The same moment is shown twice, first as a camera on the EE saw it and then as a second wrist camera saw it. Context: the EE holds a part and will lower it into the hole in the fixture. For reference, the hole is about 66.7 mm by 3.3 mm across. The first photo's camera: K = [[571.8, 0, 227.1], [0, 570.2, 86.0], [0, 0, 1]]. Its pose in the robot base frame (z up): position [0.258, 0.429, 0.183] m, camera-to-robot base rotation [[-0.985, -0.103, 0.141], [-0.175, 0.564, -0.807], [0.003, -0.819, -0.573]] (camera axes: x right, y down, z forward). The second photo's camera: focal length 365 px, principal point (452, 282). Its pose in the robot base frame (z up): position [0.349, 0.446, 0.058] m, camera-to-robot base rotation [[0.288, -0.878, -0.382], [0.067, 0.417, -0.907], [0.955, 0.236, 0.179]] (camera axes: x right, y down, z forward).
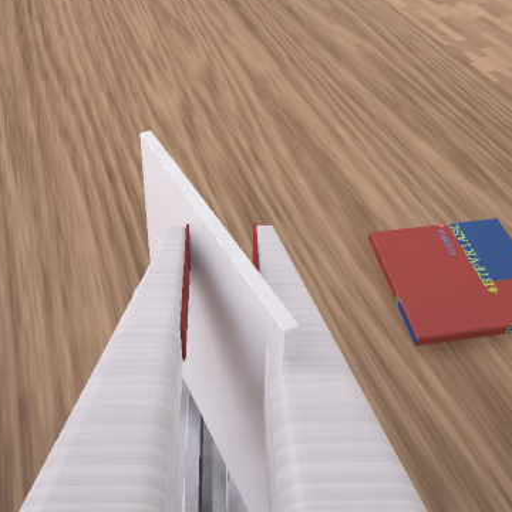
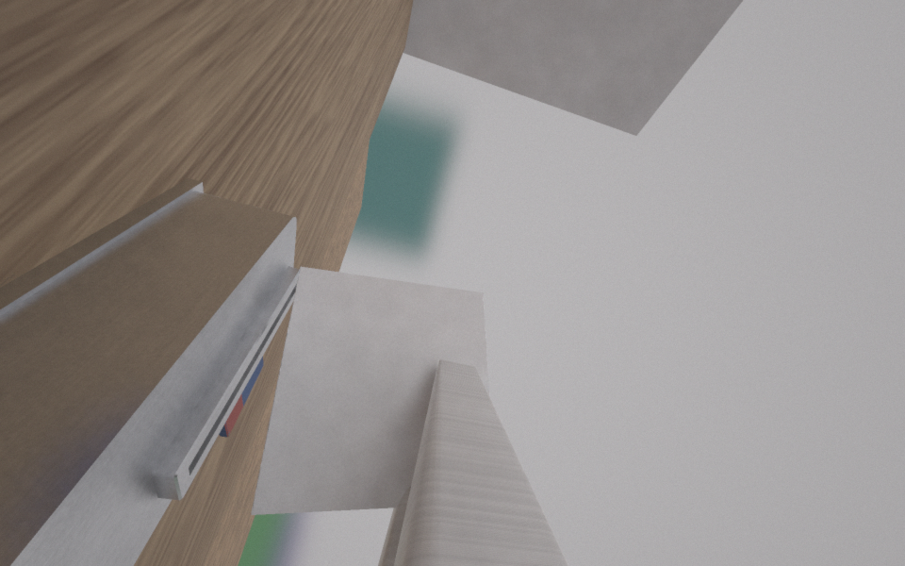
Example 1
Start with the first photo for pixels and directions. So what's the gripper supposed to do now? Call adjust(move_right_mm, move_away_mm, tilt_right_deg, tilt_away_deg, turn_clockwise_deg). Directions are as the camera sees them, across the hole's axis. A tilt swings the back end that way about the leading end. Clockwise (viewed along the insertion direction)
adjust(0.1, 4.8, 0, -9, 26)

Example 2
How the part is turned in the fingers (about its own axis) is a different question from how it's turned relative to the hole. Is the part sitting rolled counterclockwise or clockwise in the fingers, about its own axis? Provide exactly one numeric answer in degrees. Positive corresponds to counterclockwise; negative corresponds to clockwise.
26
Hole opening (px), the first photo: (206, 409)
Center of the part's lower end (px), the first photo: (206, 413)
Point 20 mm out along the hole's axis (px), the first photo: (205, 367)
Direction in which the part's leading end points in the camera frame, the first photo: [0.00, 0.90, 0.44]
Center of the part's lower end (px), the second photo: (279, 372)
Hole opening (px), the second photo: (257, 354)
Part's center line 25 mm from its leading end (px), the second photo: (371, 378)
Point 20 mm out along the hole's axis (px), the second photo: (329, 367)
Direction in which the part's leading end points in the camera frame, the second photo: [-0.94, -0.14, -0.31]
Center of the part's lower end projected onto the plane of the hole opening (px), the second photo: (250, 367)
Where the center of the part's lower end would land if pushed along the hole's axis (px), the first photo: (207, 428)
